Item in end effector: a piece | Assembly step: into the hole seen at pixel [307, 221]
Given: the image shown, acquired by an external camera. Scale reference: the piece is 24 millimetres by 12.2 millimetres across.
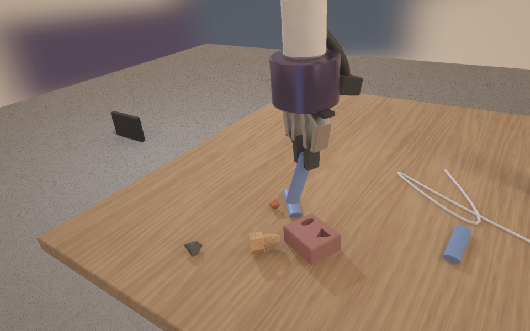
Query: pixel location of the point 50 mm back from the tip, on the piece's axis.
(301, 172)
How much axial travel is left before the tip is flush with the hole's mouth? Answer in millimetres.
65 mm
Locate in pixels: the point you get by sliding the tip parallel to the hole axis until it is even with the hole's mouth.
(293, 236)
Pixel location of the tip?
(292, 201)
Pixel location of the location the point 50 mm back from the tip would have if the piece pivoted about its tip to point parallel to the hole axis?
(291, 171)
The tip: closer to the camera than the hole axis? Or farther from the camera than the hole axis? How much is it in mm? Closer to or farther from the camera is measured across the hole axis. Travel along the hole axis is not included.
Hard to tell from this view: somewhere between 37 mm closer and 25 mm closer. I'd look again from closer, or from another side.
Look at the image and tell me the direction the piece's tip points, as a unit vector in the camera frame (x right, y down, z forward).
[-0.23, 0.86, 0.46]
